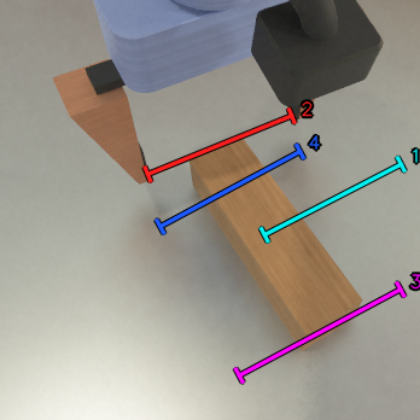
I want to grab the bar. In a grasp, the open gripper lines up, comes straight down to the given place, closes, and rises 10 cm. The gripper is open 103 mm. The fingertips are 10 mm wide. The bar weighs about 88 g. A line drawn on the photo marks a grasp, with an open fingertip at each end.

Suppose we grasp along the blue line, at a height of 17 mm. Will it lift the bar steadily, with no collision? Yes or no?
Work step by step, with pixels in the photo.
Open fingertips: (160, 226) and (300, 151)
Way in: clear.
The fingers overlap it by 13 mm from their tips.
Width at the pads: 36 mm
Once gripped, the pads press on it head-on.
Weight: about 88 g
Center of mass: (269, 237), 41 mm horizontally from the middle of where it's gripped
The pads can hold that.
Answer: Yes
